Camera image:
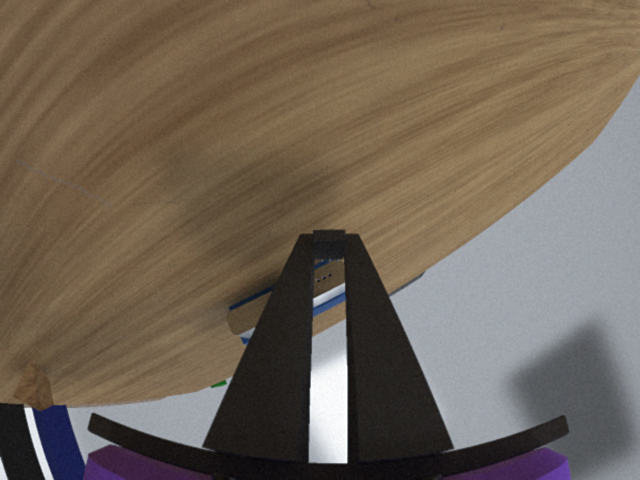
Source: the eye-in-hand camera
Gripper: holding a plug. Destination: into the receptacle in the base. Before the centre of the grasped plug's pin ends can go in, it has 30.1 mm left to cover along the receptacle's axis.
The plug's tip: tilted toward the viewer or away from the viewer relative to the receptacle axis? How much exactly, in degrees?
Away, 2°
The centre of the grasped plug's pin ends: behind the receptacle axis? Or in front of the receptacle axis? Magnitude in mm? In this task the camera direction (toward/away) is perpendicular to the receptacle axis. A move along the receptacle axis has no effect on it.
In front, 2.2 mm
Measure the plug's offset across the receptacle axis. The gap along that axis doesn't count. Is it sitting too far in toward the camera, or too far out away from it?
Too far in toward the camera
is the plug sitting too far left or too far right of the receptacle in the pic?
too far right
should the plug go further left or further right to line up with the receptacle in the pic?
further left
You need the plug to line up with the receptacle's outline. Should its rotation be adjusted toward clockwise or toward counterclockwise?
It should be adjusted toward counterclockwise.
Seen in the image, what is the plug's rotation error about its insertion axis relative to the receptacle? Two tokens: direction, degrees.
clockwise 28
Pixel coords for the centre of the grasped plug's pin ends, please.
[329, 260]
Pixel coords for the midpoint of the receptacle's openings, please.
[324, 277]
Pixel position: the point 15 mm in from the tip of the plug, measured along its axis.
[329, 247]
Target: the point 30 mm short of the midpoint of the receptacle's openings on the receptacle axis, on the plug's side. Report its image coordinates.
[322, 256]
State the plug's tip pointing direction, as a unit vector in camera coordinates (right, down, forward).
[0.03, 0.40, 0.92]
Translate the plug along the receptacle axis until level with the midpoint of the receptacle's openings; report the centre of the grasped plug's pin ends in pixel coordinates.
[330, 281]
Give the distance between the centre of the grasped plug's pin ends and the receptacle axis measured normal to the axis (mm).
3.8 mm
